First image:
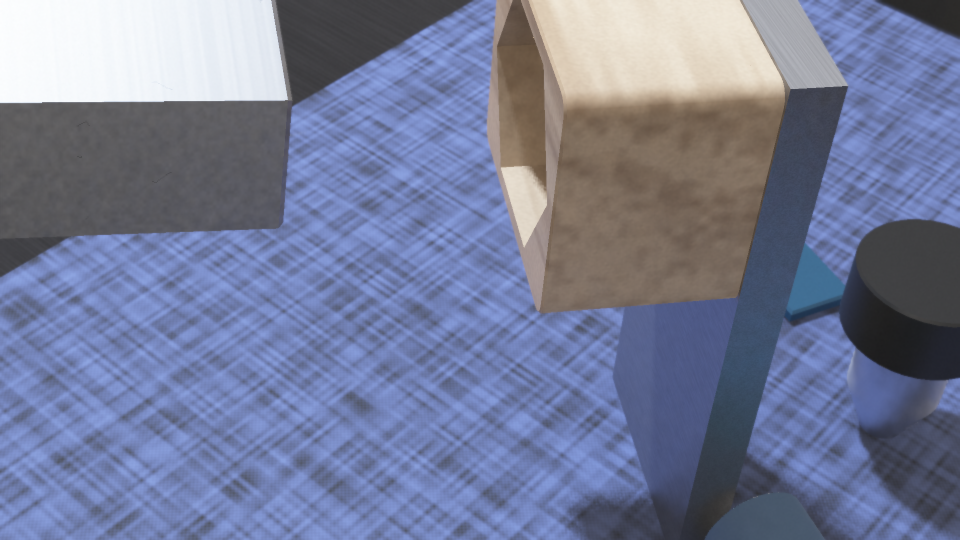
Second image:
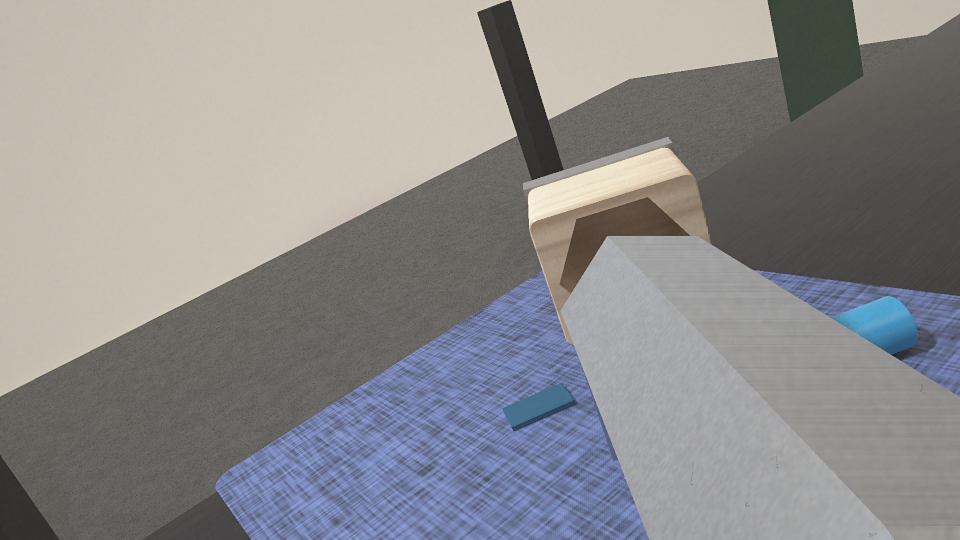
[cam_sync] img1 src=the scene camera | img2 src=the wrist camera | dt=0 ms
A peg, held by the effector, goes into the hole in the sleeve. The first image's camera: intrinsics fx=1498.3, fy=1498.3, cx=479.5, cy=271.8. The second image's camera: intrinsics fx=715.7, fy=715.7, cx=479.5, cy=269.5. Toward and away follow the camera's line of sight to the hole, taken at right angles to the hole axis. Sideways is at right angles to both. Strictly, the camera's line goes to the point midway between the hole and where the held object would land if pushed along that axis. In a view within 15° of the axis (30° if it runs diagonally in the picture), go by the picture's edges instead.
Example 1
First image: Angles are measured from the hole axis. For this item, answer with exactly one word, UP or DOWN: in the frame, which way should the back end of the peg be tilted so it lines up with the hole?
DOWN
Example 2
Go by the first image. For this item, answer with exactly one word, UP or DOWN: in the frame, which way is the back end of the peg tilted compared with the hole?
UP
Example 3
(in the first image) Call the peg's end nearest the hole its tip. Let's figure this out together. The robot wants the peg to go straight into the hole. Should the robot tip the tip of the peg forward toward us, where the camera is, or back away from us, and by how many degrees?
Forward toward us, 9.2 degrees.
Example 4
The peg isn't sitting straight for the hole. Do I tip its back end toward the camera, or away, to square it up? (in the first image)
Away
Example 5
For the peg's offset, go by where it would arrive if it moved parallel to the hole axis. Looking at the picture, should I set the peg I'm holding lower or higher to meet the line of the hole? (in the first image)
lower
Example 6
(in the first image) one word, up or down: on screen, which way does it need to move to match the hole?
down
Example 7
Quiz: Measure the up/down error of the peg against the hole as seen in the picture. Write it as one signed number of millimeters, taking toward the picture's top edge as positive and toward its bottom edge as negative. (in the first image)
+3.7 mm
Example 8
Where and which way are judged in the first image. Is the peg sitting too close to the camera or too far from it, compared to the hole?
Too close
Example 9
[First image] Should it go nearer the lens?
No
